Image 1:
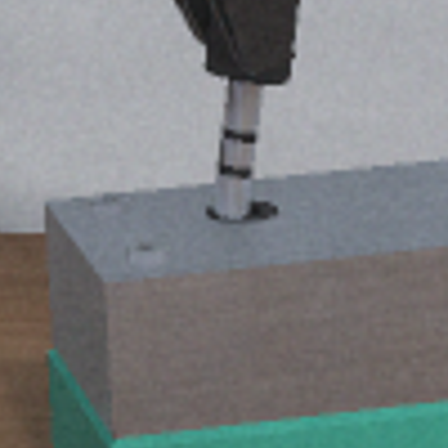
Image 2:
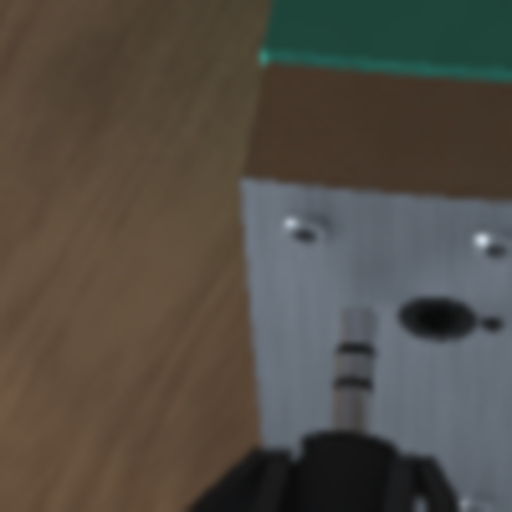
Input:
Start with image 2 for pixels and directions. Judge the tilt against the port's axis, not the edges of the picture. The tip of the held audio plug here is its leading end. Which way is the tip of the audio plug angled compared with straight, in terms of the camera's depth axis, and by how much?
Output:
Toward the camera, 11°
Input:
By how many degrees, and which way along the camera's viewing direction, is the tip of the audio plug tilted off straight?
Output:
11° toward the camera
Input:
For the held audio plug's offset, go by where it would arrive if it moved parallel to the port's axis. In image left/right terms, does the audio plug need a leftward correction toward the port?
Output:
No
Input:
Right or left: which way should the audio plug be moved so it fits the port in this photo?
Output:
right
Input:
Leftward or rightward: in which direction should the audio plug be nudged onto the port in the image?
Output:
Rightward
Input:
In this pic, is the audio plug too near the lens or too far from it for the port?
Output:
Too near
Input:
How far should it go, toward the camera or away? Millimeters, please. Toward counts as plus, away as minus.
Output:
-2.8 mm
